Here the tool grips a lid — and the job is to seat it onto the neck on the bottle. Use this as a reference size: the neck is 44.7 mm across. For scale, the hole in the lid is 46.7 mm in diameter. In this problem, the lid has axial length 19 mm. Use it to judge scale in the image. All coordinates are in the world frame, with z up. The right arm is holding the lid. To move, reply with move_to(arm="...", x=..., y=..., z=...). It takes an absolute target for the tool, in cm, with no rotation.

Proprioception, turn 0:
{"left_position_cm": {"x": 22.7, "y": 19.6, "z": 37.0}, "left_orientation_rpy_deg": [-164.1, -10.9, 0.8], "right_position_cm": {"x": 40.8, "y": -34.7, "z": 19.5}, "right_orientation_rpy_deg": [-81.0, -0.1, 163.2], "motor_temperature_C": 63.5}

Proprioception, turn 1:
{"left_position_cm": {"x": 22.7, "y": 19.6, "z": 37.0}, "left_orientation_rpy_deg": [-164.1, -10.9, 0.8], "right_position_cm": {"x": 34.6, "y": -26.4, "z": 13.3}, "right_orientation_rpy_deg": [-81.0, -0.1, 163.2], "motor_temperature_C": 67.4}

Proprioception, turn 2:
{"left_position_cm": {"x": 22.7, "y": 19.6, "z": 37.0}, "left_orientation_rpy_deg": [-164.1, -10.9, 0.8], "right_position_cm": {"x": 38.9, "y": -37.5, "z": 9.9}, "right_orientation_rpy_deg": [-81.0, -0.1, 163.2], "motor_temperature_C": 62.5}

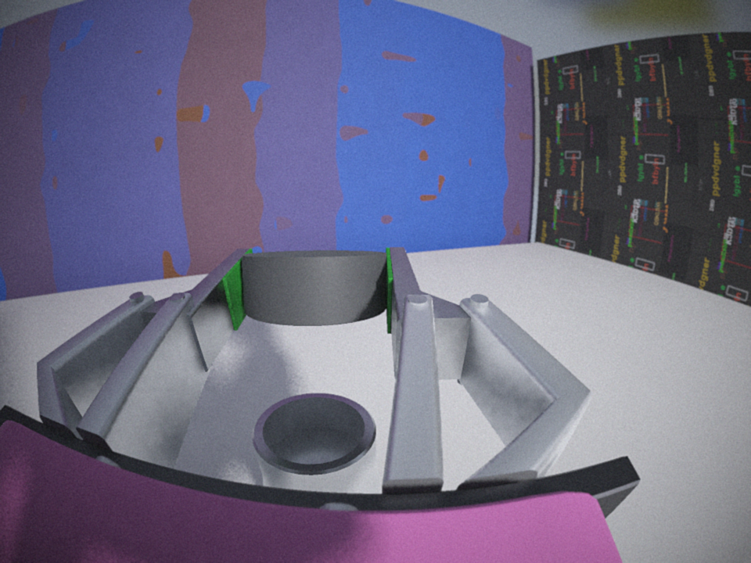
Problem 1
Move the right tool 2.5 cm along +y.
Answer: move_to(arm="right", x=38.9, y=-35.0, z=9.9)

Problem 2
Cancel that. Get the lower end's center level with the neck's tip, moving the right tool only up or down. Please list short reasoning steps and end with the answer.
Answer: Now at {"x": 38.9, "y": -37.5, "z": 9.9}
Move by {"x": 0.0, "y": 0.0, "z": -3.9}
x: 38.9 + 0.0 = 38.9
y: -37.5 + 0.0 = -37.5
z: 9.9 - 3.9 = 6.0
=> move_to(arm="right", x=38.9, y=-37.5, z=6.0)
